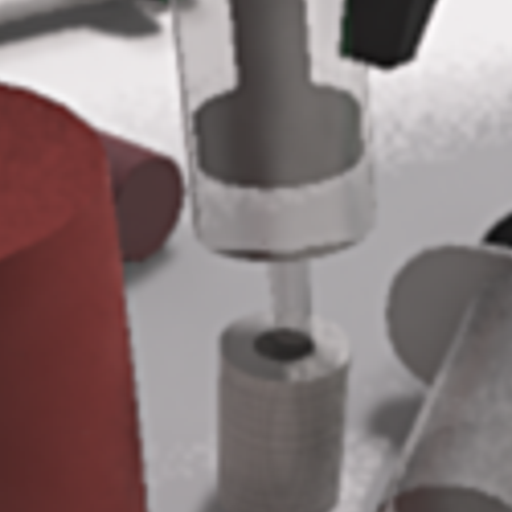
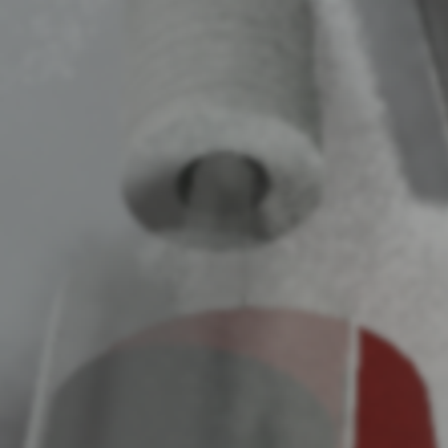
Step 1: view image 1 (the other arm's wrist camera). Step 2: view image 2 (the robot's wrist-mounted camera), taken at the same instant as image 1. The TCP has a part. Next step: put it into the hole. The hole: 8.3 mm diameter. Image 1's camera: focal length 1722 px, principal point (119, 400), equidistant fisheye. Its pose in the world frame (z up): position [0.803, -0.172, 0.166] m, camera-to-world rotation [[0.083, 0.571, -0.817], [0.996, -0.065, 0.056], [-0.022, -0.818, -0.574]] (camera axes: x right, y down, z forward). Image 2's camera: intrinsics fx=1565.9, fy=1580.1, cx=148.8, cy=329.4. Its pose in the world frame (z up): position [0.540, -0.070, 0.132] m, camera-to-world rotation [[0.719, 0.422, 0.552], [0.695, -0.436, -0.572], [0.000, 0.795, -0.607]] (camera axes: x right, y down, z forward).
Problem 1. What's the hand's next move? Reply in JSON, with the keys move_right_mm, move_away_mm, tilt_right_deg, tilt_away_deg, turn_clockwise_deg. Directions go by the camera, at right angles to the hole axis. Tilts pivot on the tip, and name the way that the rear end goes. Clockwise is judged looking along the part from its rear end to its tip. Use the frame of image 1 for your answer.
{"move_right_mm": -1.2, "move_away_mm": -1.7, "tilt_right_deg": 6, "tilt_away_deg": -4, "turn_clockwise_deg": 0}
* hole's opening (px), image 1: (284, 344)
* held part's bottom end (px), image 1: (293, 335)
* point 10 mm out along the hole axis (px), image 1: (286, 280)
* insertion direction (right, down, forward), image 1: [0.02, 0.82, 0.57]
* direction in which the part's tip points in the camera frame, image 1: [0.11, 0.85, 0.51]
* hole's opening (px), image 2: (223, 185)
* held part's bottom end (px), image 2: (224, 171)
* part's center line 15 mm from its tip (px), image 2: (206, 312)
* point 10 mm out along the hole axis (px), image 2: (226, 276)
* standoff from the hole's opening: 0.4 mm
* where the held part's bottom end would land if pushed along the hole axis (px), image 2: (223, 168)
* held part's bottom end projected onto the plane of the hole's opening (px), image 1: (293, 338)
